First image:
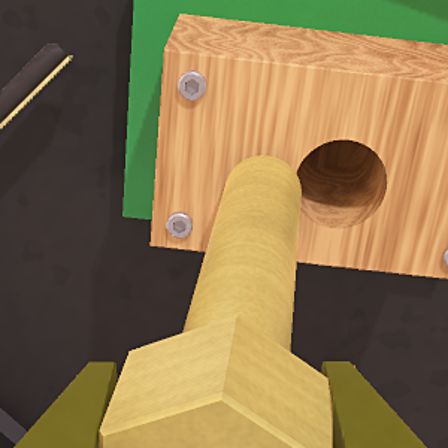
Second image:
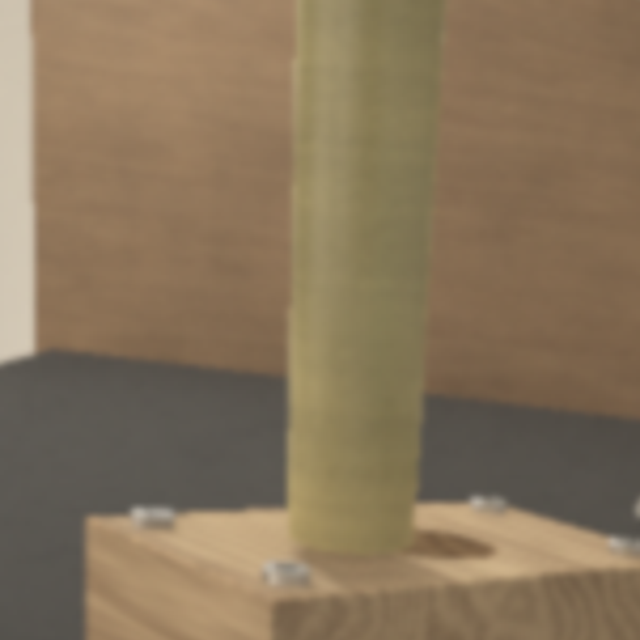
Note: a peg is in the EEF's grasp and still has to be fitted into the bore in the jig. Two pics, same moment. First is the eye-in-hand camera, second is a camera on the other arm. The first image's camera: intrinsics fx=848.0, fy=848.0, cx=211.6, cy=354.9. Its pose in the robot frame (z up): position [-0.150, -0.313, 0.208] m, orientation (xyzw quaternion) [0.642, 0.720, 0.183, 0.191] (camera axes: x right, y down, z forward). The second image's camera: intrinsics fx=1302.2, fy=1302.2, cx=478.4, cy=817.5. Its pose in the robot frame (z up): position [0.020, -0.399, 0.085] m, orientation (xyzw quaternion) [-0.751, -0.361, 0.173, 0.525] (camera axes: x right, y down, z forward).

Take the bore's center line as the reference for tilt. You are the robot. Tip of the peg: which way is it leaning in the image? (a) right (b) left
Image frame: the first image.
a
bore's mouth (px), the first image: (340, 185)
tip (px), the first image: (263, 192)
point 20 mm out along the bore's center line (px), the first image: (351, 225)
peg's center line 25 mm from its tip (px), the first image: (253, 248)
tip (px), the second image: (350, 536)
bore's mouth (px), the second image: (428, 543)
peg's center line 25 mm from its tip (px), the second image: (359, 303)
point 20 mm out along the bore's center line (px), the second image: (446, 373)
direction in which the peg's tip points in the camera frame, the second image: [-0.08, 0.89, 0.45]
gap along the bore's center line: 2.0 mm
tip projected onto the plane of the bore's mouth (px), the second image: (349, 553)
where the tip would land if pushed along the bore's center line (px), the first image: (262, 189)
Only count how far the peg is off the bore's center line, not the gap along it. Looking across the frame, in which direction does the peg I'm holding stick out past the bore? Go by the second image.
To the left.
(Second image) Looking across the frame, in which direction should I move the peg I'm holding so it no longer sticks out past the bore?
To the right.
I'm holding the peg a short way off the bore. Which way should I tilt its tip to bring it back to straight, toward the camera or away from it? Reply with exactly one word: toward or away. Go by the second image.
toward
